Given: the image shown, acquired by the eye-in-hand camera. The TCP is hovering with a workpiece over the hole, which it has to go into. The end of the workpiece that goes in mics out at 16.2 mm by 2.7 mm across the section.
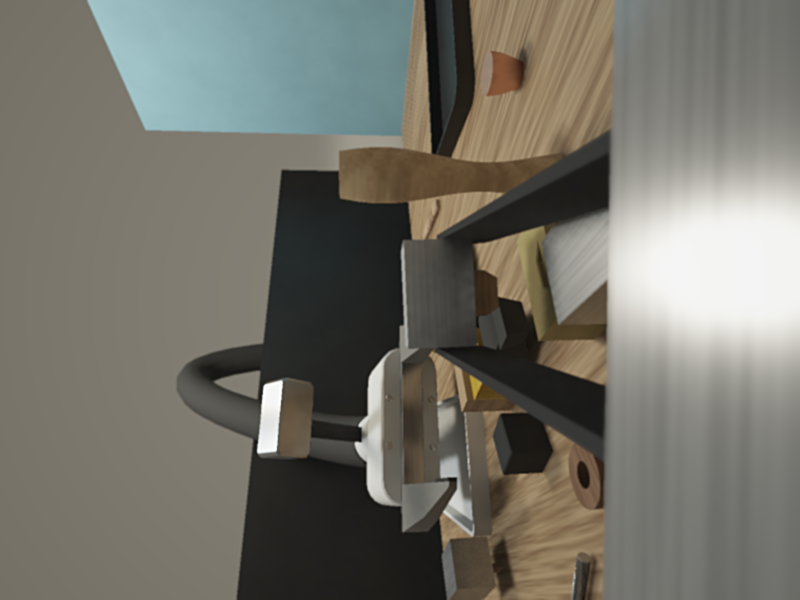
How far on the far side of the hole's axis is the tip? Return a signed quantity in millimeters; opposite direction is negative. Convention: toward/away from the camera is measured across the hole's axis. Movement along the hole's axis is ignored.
0
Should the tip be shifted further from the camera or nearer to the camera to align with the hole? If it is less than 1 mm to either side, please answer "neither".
neither
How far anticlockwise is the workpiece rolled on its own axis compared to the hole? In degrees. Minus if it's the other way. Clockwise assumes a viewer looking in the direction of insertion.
-26
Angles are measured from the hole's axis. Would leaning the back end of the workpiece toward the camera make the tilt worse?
No
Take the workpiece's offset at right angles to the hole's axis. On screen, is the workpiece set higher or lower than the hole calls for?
lower
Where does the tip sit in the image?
[497, 292]
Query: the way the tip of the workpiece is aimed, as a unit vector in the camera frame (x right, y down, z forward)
[1.00, -0.04, 0.02]
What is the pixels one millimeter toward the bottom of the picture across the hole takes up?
2.8
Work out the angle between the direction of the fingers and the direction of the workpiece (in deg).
97 degrees
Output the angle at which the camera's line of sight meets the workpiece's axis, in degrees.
77 degrees
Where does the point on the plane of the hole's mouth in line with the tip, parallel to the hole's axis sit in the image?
[541, 292]
